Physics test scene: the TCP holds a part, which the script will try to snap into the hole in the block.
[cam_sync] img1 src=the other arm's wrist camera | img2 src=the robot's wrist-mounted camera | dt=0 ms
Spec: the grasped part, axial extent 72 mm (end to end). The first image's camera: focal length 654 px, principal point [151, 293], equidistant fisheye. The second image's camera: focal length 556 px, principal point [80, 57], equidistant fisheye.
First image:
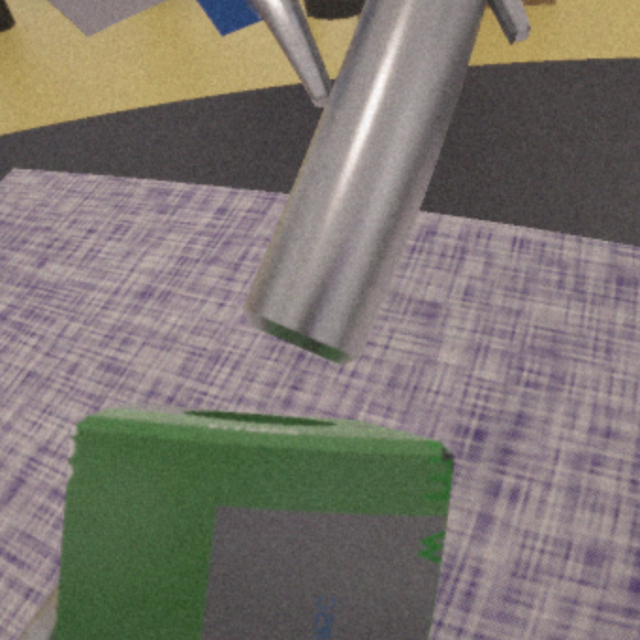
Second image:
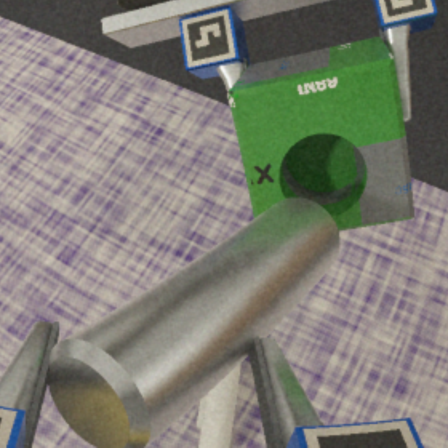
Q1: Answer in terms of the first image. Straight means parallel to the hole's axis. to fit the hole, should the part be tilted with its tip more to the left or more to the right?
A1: right
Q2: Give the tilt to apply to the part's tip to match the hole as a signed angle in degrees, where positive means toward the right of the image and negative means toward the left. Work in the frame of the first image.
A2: +19.4°
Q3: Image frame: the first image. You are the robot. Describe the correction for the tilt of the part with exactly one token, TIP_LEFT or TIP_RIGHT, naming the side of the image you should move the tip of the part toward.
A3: TIP_RIGHT
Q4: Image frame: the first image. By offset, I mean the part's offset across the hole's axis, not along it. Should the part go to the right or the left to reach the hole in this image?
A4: The left
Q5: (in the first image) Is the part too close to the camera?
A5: No.
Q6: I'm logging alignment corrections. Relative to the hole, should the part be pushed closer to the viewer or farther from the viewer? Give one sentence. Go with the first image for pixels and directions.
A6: It should be pushed closer to the viewer.
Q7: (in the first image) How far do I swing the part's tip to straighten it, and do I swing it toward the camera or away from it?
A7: 4.8°, toward the camera
